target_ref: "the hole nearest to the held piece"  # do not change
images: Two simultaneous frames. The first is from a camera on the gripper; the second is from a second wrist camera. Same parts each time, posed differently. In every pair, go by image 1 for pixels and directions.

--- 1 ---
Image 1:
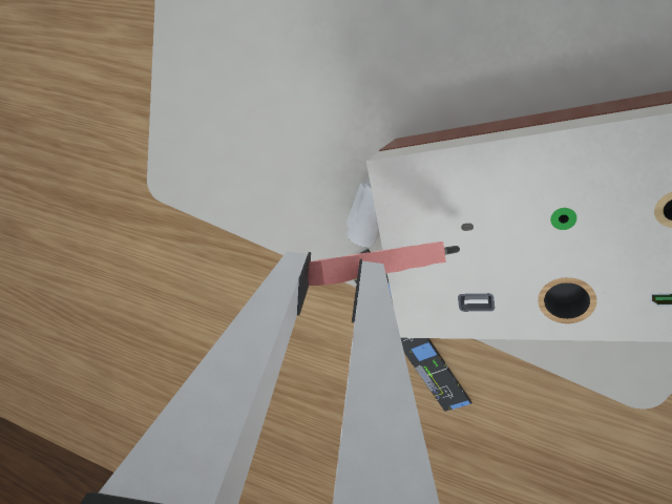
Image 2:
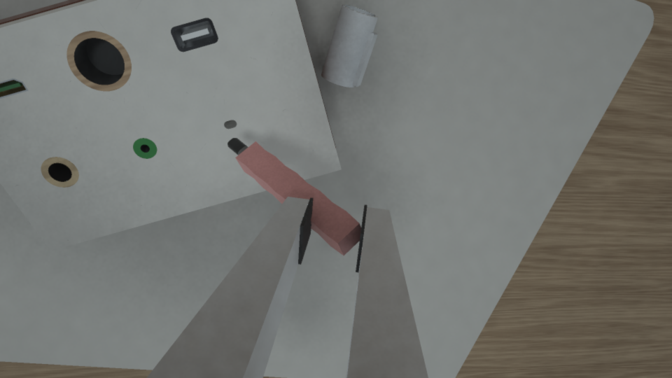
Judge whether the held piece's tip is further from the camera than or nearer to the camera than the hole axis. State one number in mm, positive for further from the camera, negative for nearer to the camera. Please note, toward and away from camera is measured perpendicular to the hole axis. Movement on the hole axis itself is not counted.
2.0

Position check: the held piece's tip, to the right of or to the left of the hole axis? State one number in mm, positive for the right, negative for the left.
-2.1

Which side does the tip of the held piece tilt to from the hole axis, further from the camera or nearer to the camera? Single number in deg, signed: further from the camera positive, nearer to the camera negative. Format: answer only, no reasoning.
5

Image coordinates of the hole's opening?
x=467, y=227

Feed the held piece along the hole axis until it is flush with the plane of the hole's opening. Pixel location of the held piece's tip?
x=461, y=230

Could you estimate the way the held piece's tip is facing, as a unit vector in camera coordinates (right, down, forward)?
[0.80, -0.11, 0.59]

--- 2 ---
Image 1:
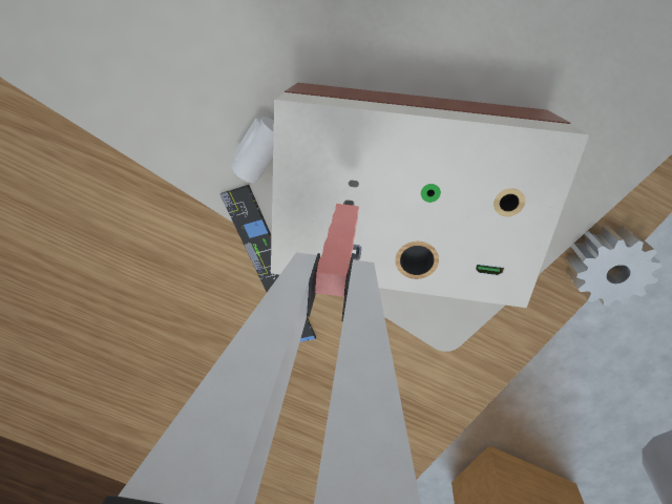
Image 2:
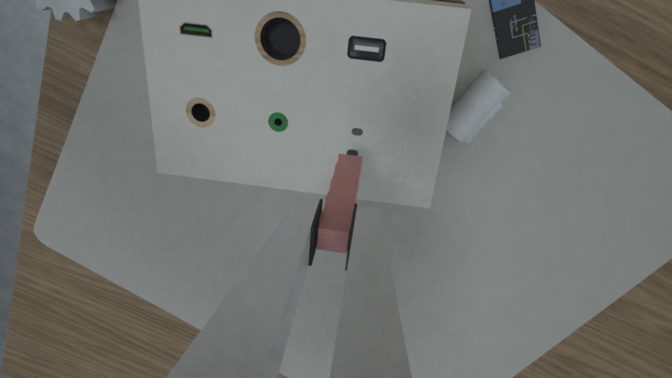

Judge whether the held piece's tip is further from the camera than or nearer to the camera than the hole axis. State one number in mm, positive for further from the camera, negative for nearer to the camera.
0.0

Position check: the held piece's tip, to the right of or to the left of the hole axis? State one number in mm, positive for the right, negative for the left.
0.0

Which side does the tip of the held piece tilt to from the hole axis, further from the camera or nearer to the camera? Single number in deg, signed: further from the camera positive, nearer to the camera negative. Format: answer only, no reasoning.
0

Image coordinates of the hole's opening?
x=353, y=183

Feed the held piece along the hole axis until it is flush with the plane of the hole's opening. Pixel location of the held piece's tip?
x=353, y=183

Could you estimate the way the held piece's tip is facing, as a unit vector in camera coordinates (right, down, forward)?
[0.11, -0.46, 0.88]

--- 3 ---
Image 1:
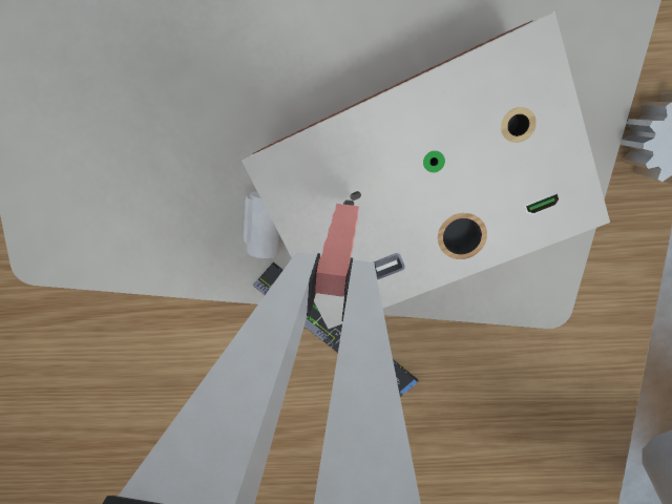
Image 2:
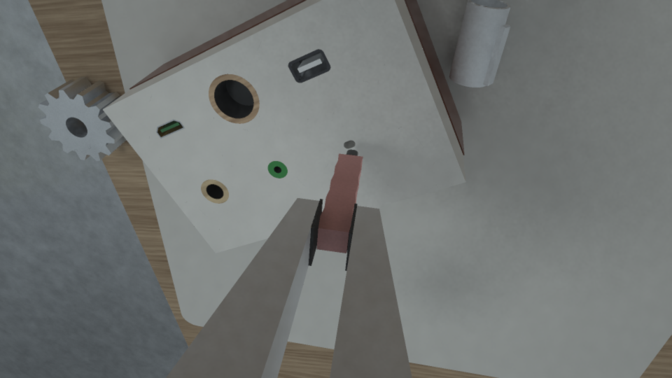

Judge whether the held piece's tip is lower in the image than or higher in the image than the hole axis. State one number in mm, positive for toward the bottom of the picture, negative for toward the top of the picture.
1.2

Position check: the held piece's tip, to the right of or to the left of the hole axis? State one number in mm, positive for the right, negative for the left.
-2.7

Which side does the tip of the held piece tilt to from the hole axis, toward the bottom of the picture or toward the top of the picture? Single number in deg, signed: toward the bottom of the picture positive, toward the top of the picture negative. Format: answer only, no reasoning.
-8

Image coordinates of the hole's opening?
x=355, y=195

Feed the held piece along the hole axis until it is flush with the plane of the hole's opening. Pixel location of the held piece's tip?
x=349, y=198

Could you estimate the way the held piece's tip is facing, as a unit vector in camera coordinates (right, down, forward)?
[0.11, -0.46, 0.88]

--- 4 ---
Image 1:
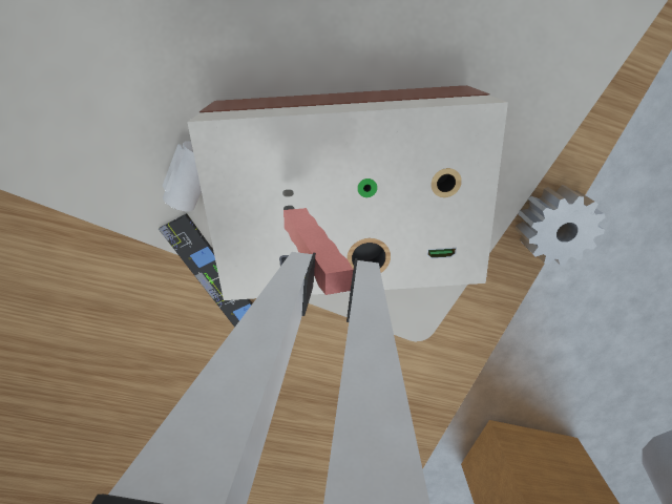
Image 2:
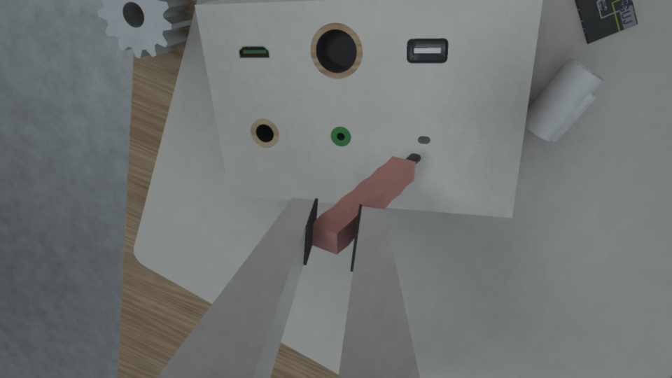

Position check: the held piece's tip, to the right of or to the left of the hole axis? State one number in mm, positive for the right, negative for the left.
1.2

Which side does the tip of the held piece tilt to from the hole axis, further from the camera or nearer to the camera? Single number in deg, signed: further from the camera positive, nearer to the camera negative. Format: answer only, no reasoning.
4

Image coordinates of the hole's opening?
x=288, y=193

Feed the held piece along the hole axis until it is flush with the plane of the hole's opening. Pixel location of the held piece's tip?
x=290, y=193

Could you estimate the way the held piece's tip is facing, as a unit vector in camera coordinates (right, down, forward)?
[-0.32, -0.42, 0.85]
